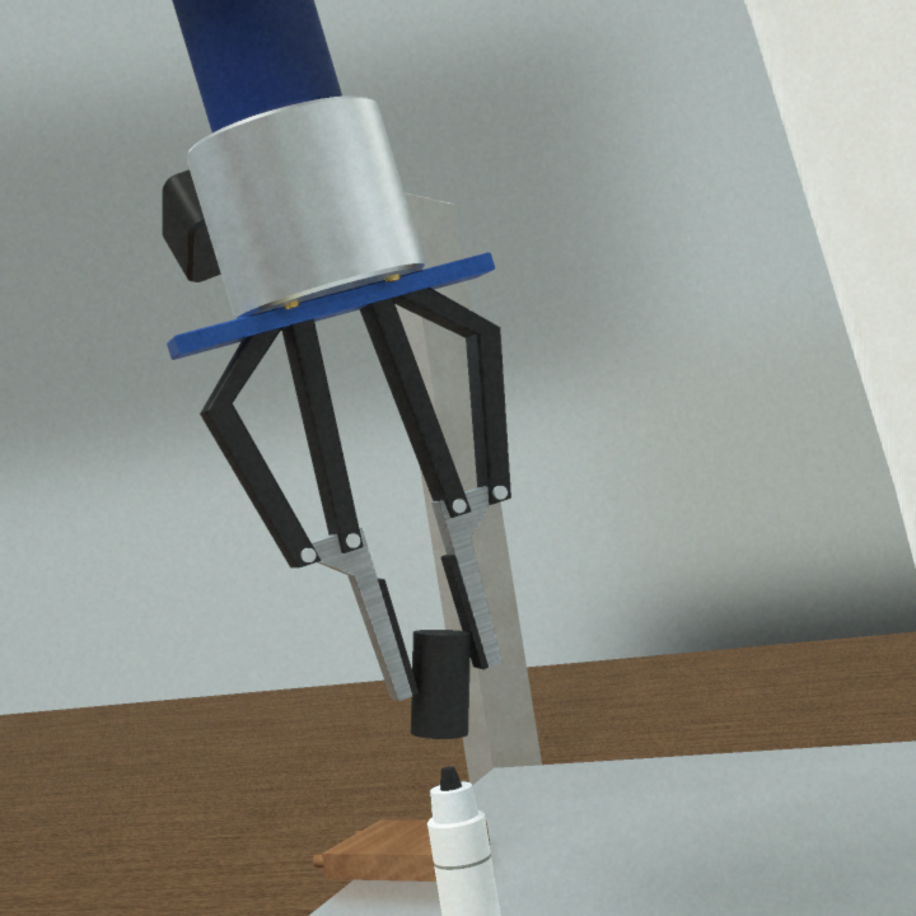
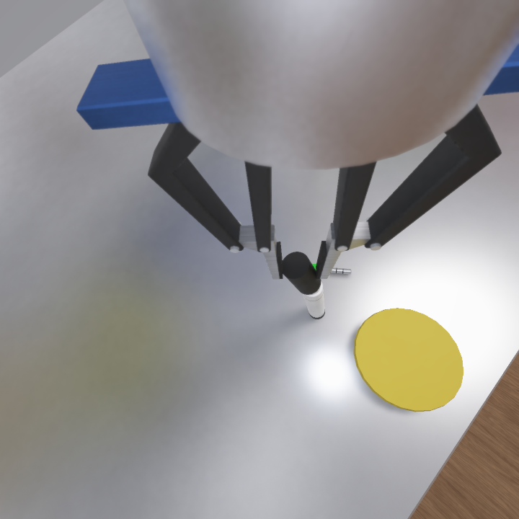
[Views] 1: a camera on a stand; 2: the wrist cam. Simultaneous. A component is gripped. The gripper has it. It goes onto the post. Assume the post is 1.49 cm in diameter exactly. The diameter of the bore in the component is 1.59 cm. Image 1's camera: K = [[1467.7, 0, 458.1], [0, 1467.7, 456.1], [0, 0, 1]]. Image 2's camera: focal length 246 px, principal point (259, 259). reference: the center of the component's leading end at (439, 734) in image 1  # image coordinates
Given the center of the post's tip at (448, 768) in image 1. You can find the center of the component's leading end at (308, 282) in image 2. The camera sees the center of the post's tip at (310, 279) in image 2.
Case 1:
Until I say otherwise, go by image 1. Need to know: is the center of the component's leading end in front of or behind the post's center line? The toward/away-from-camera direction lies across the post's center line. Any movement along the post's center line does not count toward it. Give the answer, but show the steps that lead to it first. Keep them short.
Image 1: lower end at (439, 734), post at (448, 768)
Image 2: lower end at (308, 282), post at (310, 279)
Let g be the gap along the axis, d the offset away from image 1's camera, and s the offset to the right in image 1
s ≈ -1.0 mm
In image 1 it looks 11.2 mm out along the axis: 0.97 g + 0.22 d = 11.2
In image 2 it looks -1.8 mm out along the axis: 0.34 g - 0.85 d + 0.41 s = -1.8
Solving: g = 10.2 mm, d = 5.7 mm
So: Behind

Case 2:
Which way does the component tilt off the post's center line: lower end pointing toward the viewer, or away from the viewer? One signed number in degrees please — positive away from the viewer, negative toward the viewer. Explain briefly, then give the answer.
If it were straight, the component would be seen about 78° from end-on
It's seen about 80° from end-on
Its upper end leans 80 - 78 = 2° away from the viewer, so its lower end points toward the viewer
So: -2
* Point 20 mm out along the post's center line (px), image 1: (438, 707)
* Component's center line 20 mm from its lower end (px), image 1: (441, 672)
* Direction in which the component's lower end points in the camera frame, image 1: [-0.03, 1.00, -0.02]
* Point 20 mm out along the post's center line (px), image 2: (308, 270)
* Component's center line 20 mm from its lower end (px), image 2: (300, 272)
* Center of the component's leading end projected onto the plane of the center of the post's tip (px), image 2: (309, 286)
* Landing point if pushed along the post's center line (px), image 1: (444, 764)

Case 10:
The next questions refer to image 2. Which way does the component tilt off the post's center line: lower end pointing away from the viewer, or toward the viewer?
Toward

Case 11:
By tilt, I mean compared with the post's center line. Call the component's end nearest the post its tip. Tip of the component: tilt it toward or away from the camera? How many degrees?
Away, 3°

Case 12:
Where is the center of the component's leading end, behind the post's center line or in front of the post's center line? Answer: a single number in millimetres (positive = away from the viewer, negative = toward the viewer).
-5.6

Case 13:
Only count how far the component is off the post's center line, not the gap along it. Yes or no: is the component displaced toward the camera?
Yes
